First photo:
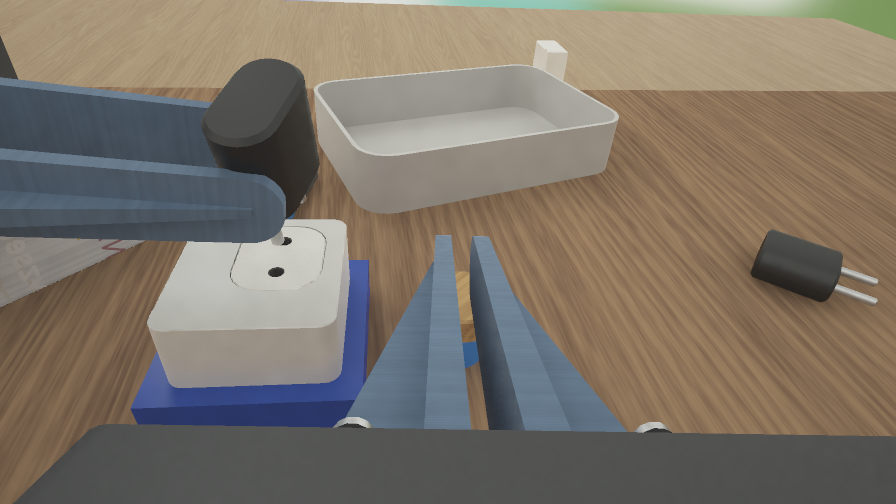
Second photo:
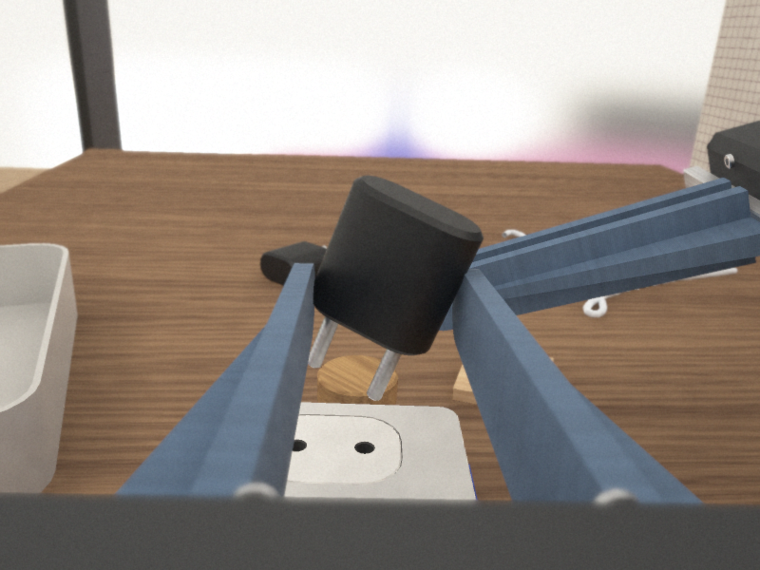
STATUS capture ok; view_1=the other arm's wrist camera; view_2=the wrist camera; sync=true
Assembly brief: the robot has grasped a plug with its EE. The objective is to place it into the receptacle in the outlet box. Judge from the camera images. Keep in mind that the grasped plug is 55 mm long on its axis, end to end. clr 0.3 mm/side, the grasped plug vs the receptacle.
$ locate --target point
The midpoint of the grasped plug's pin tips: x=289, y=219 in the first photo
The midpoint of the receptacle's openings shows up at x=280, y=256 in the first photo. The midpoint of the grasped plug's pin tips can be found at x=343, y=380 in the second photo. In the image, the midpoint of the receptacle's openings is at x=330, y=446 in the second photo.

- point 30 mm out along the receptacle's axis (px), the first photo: x=269, y=185
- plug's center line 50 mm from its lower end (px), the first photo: x=257, y=109
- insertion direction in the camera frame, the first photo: [-0.07, 0.80, 0.59]
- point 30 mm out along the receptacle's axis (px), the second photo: x=332, y=350
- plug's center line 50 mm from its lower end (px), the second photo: x=413, y=219
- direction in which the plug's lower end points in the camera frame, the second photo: [-0.38, 0.86, 0.35]
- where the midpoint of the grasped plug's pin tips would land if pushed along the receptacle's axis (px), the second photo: x=341, y=435
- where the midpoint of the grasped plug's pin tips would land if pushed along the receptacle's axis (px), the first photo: x=295, y=260
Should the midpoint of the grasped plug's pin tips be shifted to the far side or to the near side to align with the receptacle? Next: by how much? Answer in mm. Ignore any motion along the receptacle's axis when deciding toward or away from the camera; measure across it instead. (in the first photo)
far side, 4.0 mm
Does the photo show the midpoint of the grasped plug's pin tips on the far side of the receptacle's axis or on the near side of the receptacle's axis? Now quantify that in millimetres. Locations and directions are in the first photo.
near side, 4.0 mm
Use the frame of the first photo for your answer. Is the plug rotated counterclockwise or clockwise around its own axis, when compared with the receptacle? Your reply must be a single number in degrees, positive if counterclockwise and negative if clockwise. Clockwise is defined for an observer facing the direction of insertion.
-18
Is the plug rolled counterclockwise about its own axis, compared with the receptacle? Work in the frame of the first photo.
no
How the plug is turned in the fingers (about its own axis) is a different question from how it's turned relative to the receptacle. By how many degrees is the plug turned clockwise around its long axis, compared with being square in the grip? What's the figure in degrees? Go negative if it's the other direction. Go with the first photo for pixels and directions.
+20
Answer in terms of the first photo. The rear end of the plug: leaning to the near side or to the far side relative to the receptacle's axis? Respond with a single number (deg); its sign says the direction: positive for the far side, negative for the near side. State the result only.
-19
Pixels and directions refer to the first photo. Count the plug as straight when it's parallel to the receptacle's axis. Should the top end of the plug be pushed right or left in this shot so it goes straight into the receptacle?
Right.
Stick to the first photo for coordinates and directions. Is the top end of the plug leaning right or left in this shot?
Left.
